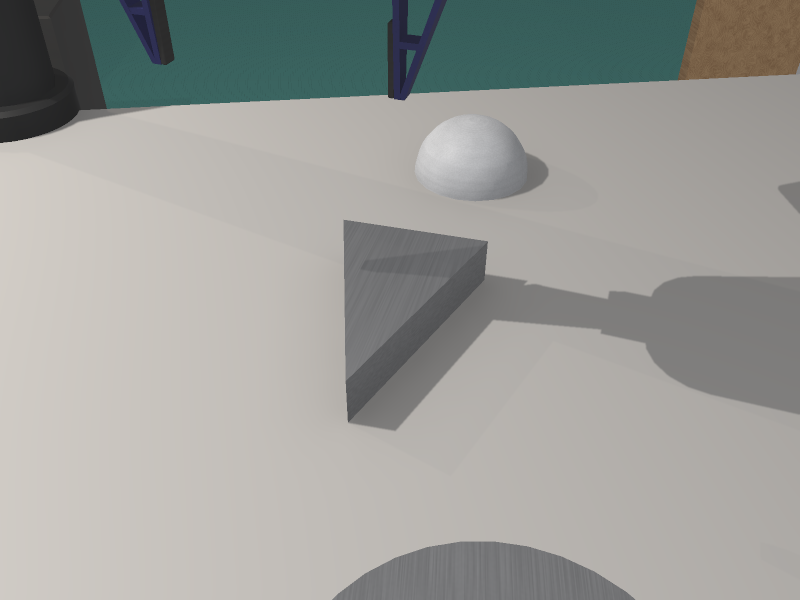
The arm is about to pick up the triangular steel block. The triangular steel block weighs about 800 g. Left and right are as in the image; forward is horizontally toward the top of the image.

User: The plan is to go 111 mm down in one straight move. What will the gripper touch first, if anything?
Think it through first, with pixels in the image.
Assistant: Path of the gripper's tip: (276, 78) to (298, 303)
Height above the table: 121 mm to 10 mm
After 98 mm, a finger hits the triangular steel block at (397, 298).
Answer: The triangular steel block
